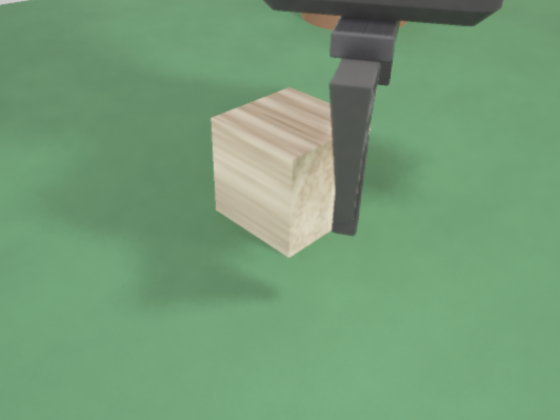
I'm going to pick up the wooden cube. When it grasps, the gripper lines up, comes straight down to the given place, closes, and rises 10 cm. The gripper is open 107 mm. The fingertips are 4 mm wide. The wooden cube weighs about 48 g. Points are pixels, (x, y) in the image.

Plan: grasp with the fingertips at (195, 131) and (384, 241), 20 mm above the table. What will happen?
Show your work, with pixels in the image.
Way in: clear.
The fingers overlap it by 24 mm from their tips.
Width at the pads: 42 mm
Once gripped, the pads press on it head-on.
Weight: about 48 g
Center of mass: (289, 167), 7 mm horizontally from the middle of where it's gripped
The pads can hold that.
Answer: It's held firmly, and lifts cleanly.
